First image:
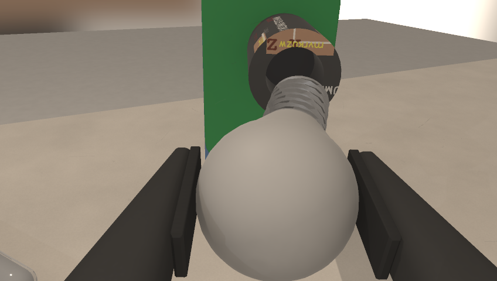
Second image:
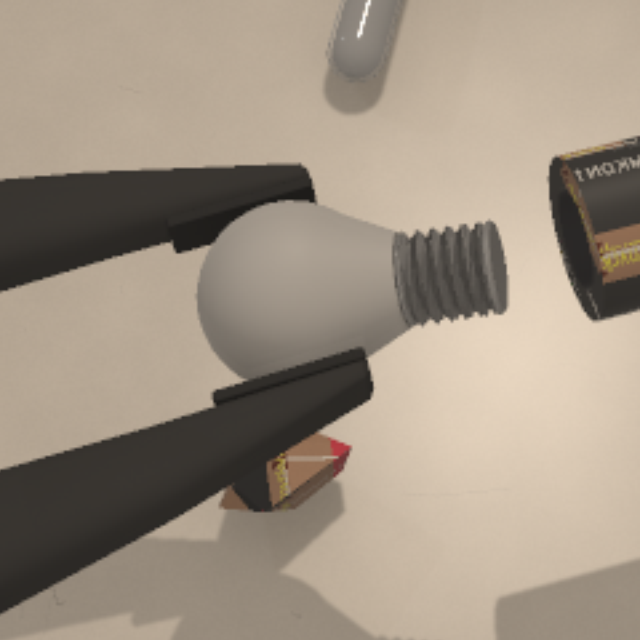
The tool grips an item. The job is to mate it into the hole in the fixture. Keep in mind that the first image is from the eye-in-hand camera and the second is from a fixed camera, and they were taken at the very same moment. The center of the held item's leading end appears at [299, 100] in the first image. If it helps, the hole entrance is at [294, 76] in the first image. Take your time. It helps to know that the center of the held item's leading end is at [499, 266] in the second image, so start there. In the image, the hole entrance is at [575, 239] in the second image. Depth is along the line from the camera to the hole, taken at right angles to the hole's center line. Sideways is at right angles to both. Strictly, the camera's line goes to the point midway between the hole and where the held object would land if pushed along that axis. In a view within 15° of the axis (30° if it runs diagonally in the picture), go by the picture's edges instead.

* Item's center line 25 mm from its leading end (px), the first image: [285, 158]
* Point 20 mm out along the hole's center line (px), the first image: [304, 96]
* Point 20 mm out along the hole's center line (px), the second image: [465, 266]
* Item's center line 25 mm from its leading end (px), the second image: [360, 286]
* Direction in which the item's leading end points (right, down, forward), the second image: [0.97, -0.15, -0.17]
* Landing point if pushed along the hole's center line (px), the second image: [574, 247]
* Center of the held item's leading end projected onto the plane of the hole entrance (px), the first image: [293, 85]
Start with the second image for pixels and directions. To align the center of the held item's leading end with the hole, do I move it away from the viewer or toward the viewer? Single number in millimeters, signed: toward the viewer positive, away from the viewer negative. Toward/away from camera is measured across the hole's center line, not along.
2.7
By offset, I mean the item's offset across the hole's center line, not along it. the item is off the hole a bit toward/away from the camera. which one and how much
away, 2.7 mm
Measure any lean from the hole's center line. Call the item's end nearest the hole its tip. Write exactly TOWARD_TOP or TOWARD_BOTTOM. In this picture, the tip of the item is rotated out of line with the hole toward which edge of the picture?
TOWARD_BOTTOM
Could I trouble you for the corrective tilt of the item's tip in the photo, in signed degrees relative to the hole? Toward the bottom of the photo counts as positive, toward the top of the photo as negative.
-6°
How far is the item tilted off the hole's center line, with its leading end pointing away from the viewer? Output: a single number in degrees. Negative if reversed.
-20
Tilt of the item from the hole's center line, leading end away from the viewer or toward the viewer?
Toward
